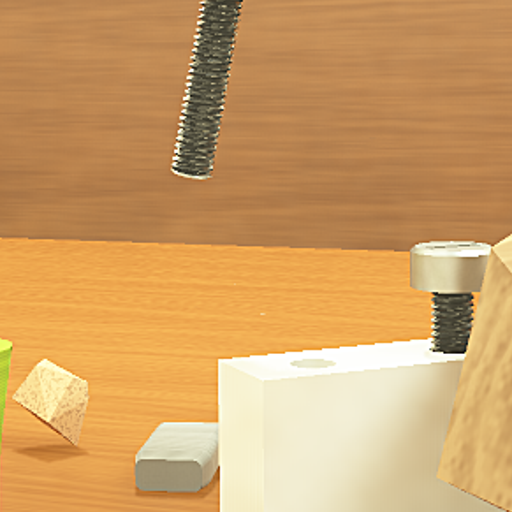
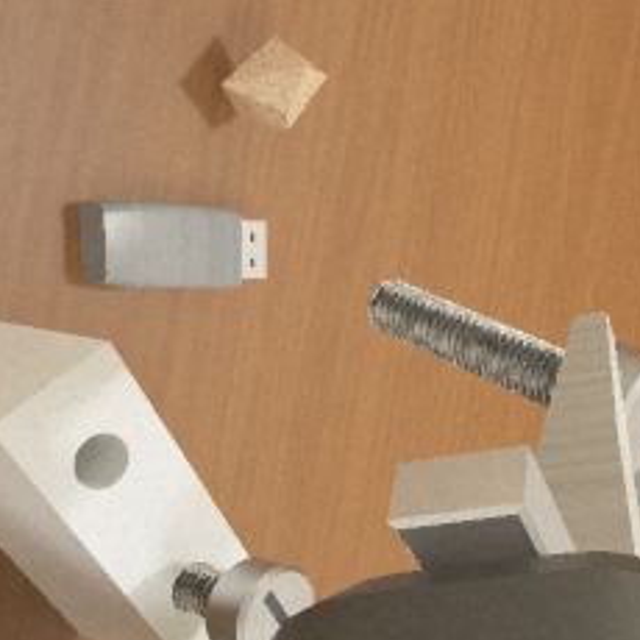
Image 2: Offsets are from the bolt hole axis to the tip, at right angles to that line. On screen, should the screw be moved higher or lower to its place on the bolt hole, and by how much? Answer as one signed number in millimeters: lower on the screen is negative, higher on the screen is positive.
-37.1 mm

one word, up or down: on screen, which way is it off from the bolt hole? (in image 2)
up

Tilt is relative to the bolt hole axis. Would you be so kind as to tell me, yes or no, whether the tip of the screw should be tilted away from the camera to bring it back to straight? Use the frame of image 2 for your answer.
No

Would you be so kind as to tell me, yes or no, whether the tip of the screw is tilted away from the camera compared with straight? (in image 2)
Yes

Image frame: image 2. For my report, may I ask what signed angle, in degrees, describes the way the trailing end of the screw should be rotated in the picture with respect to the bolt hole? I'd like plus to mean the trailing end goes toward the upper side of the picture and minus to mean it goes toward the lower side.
+13°

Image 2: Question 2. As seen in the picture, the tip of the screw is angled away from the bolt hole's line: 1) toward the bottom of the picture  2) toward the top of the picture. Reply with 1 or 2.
2

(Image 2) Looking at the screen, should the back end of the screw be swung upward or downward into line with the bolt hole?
upward

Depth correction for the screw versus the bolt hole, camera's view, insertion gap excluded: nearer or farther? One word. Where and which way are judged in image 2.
nearer
